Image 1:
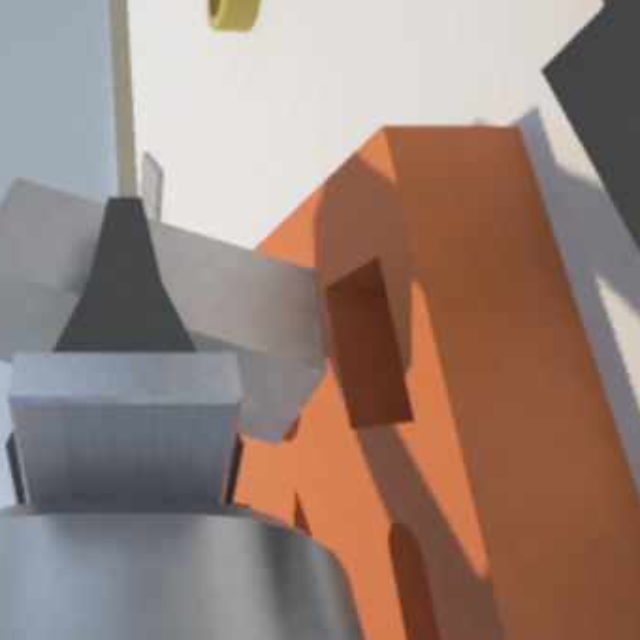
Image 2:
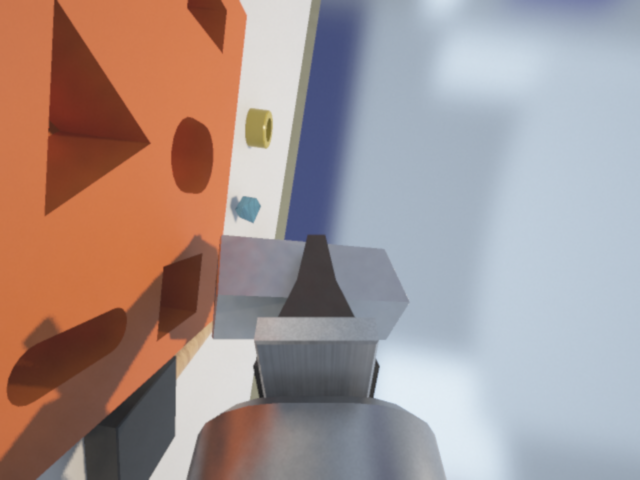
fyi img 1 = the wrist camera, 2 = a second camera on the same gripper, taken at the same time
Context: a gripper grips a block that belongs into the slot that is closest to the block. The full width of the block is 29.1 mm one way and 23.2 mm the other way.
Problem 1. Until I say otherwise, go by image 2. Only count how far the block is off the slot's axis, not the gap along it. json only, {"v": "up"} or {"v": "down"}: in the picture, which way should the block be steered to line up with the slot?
{"v": "down"}

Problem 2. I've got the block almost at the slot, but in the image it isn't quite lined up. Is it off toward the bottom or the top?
top

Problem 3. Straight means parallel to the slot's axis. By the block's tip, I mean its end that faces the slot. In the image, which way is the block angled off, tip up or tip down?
Tip down

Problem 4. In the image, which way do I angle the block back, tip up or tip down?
Tip up

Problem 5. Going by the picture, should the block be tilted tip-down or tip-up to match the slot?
tip-up

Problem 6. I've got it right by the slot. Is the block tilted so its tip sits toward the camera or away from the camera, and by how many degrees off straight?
Tip toward the camera, 18.7°

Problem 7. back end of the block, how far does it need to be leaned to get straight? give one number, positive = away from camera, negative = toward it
-18.7°

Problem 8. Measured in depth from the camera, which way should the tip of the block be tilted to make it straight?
Away from the camera

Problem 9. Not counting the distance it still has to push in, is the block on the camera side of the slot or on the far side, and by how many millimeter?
On the camera side, 1.7 mm.
